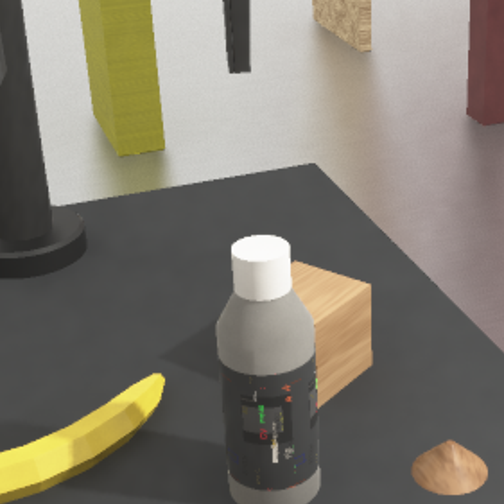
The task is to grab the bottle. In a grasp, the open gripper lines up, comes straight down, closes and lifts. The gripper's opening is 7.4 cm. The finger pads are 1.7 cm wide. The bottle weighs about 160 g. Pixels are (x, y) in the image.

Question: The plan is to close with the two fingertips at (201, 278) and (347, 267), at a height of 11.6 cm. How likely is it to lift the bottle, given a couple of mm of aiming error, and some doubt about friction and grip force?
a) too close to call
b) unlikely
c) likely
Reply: b
